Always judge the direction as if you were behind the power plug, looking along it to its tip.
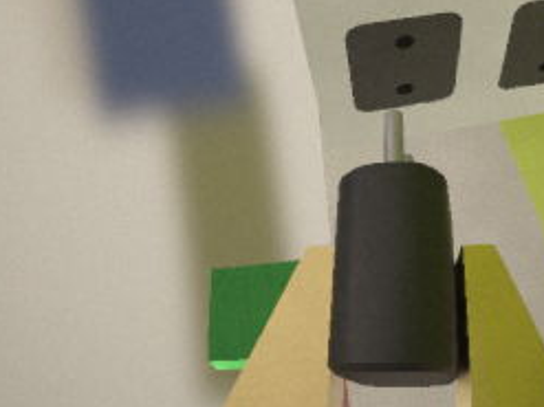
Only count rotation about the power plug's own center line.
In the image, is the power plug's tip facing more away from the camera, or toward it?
Away

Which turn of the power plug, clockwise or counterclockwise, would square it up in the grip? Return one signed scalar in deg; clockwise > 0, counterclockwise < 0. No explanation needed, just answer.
+8
